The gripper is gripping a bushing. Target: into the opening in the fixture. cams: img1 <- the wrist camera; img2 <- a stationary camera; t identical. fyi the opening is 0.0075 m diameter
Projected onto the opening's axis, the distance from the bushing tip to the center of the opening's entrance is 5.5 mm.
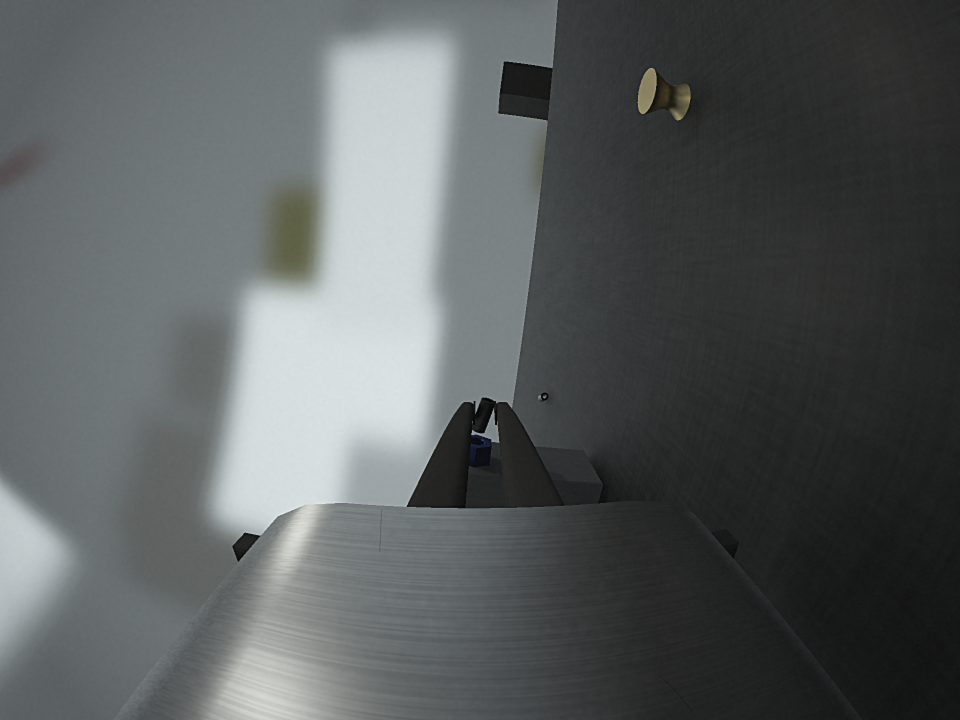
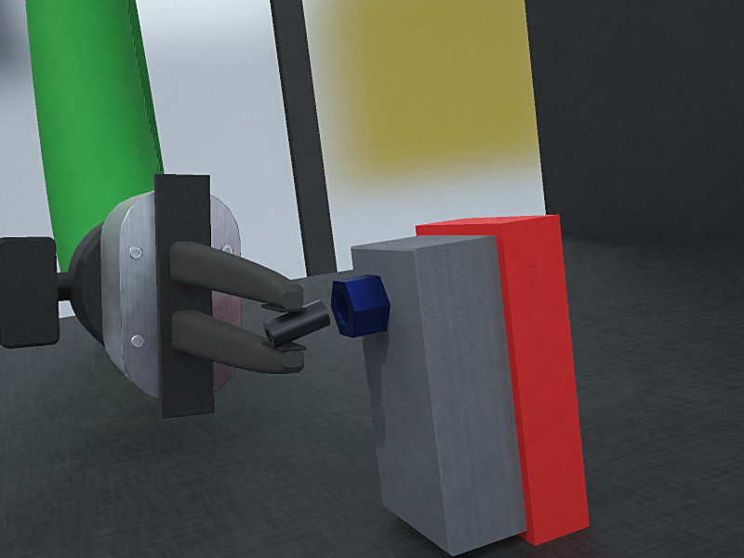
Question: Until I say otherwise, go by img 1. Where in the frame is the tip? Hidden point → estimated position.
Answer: (477, 429)
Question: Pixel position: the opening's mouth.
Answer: (476, 441)
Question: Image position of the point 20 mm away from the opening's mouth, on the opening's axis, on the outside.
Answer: (481, 401)
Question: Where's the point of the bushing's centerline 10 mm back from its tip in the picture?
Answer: (484, 411)
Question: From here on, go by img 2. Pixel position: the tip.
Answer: (324, 312)
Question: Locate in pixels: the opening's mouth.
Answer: (342, 308)
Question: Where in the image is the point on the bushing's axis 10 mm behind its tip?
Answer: (288, 327)
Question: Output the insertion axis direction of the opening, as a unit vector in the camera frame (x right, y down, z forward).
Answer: [0.90, -0.16, 0.40]
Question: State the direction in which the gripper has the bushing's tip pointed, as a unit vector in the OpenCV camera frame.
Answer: [0.87, -0.36, 0.34]
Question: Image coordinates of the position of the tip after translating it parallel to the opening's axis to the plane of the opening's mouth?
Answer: (343, 309)
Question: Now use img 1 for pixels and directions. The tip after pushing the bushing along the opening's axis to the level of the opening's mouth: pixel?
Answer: (476, 440)
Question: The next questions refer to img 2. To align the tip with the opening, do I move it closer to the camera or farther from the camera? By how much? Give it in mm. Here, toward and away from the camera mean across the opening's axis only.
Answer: 1.0 mm farther
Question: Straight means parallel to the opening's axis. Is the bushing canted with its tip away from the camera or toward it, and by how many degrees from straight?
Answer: Tip toward the camera, 4°
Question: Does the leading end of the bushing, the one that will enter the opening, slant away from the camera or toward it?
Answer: toward
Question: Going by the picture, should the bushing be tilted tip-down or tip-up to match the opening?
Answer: tip-down
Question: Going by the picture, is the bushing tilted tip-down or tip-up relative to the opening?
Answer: tip-up
